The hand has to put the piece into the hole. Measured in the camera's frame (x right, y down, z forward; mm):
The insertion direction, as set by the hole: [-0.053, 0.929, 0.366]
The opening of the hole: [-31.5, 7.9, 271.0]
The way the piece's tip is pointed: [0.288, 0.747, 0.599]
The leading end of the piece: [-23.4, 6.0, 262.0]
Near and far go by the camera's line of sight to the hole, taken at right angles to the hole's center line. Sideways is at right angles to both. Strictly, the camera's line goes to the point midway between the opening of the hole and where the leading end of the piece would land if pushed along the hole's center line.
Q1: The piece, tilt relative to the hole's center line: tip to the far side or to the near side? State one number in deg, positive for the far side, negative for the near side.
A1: 16

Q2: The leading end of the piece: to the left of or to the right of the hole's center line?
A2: right

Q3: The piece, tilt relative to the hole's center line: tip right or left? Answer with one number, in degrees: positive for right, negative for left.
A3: 21

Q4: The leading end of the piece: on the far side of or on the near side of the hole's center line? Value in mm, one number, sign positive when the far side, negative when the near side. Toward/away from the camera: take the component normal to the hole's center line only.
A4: -8.4
